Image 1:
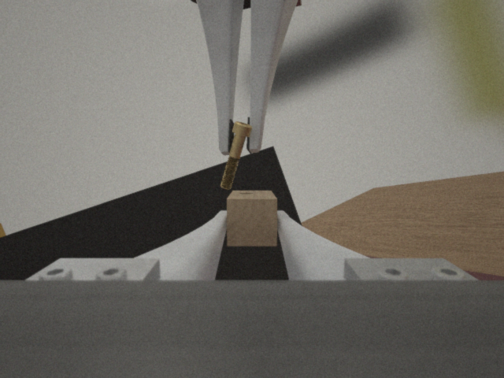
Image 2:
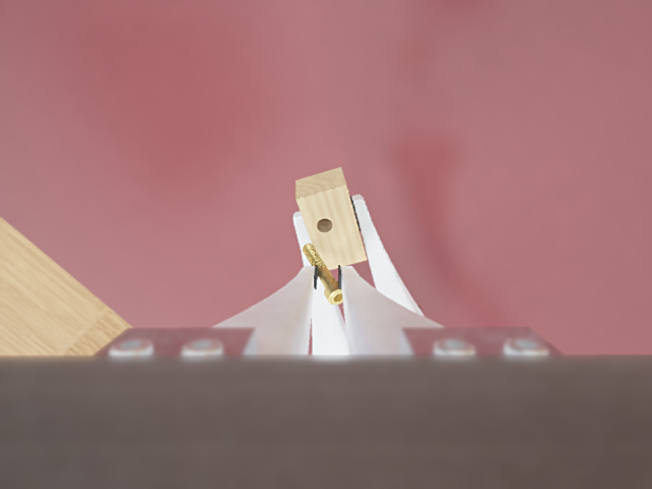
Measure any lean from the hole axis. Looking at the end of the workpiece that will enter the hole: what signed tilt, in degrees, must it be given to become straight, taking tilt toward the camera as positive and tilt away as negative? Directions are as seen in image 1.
15°
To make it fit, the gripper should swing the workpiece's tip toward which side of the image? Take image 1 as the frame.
Right
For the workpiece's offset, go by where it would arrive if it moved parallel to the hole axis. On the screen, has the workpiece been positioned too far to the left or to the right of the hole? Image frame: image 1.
It has been positioned too far to the left.
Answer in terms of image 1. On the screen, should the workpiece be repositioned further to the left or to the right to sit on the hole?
It should be repositioned further to the right.
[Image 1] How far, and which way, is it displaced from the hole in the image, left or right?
9.5 mm left
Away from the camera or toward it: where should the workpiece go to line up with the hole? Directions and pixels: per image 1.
Away from it
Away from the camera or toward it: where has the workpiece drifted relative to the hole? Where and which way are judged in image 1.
Toward it
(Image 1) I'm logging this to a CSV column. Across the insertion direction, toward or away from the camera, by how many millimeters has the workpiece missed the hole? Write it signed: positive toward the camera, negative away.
5.2
